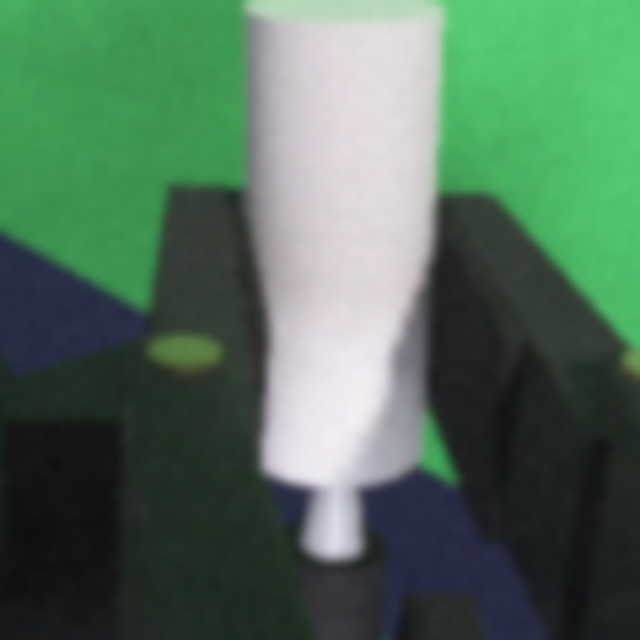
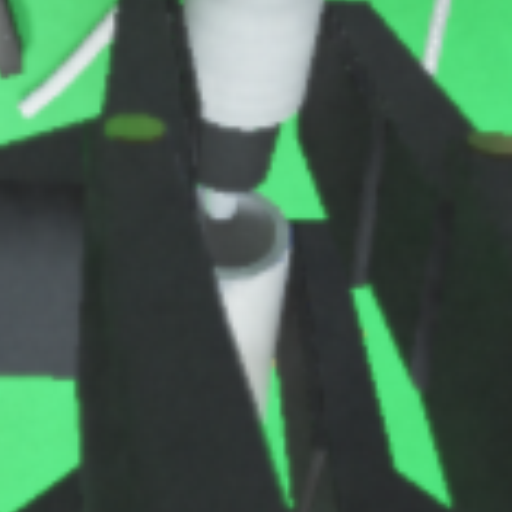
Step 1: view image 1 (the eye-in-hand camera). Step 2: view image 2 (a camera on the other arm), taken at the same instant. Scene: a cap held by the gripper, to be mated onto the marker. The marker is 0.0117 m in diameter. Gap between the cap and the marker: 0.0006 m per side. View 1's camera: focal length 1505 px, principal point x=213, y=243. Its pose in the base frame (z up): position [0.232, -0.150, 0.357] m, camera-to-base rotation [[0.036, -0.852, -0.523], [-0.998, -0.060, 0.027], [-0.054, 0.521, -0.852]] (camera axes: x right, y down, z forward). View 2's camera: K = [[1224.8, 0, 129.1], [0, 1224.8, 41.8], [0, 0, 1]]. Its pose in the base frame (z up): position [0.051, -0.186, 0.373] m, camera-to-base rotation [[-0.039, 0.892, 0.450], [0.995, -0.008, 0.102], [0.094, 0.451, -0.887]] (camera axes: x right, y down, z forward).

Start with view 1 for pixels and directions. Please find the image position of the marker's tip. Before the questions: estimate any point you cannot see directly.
x=338, y=467

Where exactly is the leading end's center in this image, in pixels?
x=332, y=446

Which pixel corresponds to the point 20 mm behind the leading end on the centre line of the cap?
x=337, y=245

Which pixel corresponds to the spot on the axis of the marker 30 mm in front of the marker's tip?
x=363, y=165

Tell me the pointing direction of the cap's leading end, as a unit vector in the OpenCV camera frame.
[0.00, 0.95, 0.32]

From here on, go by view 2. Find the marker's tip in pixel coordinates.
x=220, y=208

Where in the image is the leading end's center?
x=225, y=229

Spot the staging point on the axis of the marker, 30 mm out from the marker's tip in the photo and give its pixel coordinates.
x=198, y=354

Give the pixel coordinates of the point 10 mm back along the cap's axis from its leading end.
x=221, y=280

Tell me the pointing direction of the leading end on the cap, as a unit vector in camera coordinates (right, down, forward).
[0.01, -0.77, -0.64]

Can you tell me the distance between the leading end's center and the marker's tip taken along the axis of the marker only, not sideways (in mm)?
2.7 mm

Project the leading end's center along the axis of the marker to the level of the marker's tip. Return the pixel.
x=227, y=214

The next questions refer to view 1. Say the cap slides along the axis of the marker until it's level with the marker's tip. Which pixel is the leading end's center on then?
x=329, y=471

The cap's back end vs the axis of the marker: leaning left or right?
Left

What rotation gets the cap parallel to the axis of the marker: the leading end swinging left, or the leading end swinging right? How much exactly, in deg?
Left, 3 deg

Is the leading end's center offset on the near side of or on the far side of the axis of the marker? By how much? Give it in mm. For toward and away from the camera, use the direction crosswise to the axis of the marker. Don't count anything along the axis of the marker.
Near side, 1.1 mm

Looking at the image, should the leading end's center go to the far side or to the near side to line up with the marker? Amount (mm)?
Far side, 1.1 mm

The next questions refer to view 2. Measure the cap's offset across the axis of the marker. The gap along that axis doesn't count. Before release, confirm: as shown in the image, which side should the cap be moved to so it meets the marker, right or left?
Left

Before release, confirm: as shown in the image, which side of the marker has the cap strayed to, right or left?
Right

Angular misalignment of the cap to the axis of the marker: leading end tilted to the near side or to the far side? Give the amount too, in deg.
Near side, 1 deg
